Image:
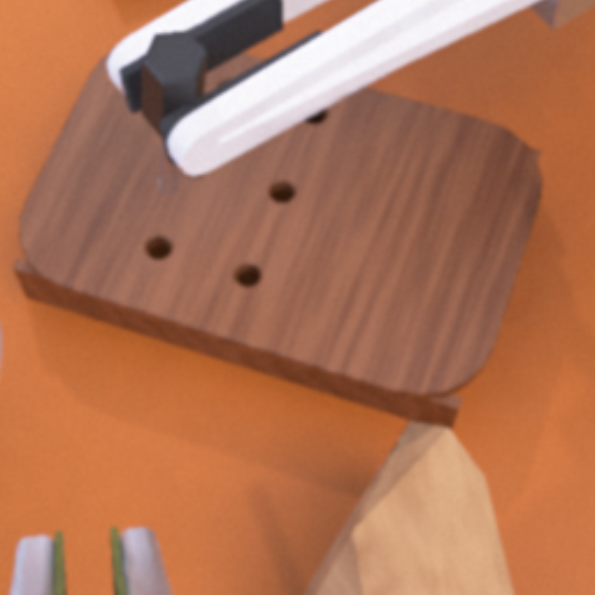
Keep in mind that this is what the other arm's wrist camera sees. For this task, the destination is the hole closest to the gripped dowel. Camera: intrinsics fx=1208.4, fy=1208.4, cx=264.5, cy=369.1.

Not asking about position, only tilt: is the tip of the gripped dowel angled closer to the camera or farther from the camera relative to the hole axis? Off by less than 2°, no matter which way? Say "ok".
Farther
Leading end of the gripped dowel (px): (169, 185)
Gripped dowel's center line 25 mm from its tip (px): (171, 136)
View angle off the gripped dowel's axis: 23°
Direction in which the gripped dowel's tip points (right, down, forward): [-0.09, 0.25, 0.96]
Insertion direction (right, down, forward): [0.03, 0.41, 0.91]
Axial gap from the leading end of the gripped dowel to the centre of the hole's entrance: 0.0240 m
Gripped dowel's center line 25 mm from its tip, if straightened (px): (156, 119)
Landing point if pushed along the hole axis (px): (179, 240)
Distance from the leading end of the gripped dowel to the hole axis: 0.0053 m
